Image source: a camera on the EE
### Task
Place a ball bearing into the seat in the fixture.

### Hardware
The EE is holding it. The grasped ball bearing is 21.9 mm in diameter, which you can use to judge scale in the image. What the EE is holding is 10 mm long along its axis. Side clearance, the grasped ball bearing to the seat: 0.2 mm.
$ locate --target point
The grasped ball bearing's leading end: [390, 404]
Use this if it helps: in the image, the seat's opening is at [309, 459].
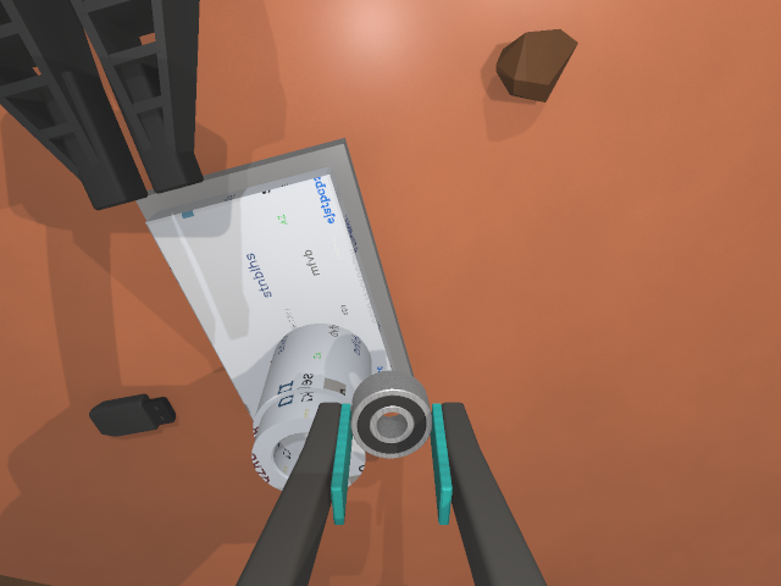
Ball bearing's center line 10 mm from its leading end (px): [392, 425]
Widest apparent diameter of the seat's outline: 72 px
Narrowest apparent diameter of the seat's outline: 49 px
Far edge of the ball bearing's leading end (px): [387, 436]
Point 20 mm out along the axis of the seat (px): [300, 517]
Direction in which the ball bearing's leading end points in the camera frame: [-0.05, -0.34, 0.94]
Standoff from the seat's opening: 2.0 mm
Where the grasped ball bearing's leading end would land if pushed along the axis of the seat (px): [389, 399]
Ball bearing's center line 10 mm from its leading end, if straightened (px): [391, 430]
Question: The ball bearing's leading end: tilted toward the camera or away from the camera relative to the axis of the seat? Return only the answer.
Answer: Away
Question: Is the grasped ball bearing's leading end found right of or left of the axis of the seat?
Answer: Right
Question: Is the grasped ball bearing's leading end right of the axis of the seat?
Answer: Yes
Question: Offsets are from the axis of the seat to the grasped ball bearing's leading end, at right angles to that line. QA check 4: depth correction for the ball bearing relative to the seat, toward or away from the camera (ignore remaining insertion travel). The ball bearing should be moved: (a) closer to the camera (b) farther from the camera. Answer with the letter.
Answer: b
